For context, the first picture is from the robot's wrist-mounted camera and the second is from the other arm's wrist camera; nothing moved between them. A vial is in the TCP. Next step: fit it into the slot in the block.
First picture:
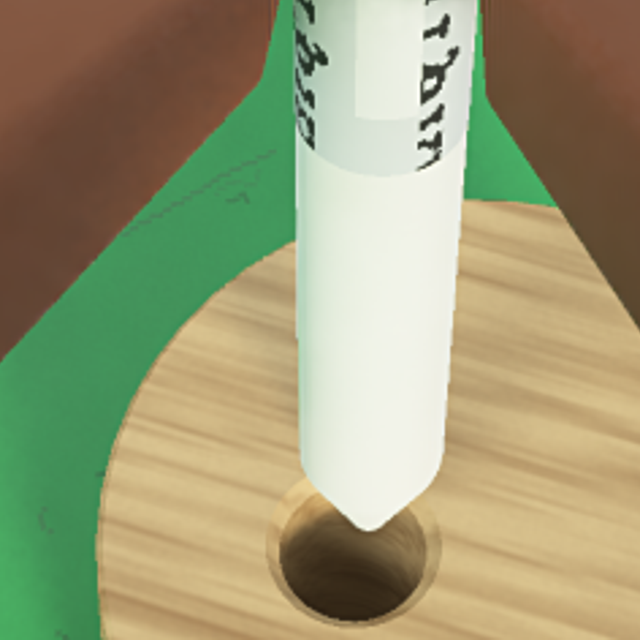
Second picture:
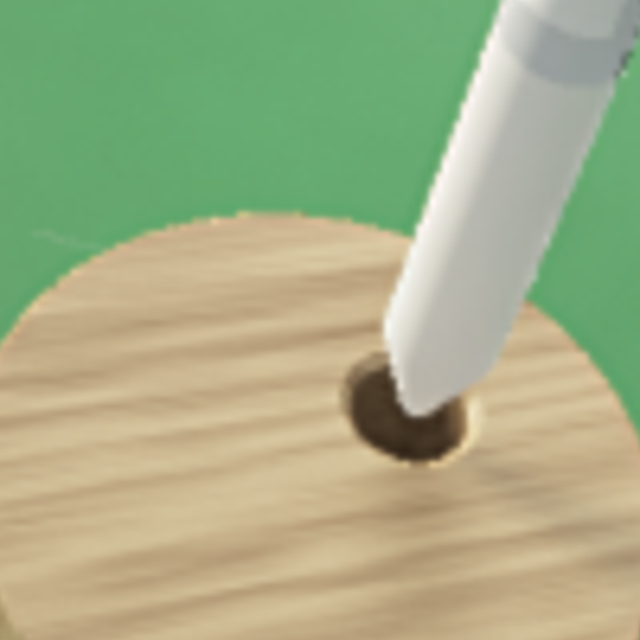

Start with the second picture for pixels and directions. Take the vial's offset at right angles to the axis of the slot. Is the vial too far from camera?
No
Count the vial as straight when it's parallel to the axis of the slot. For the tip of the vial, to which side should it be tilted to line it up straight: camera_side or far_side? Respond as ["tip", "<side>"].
["tip", "far_side"]
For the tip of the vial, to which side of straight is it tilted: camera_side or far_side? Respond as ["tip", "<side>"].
["tip", "camera_side"]
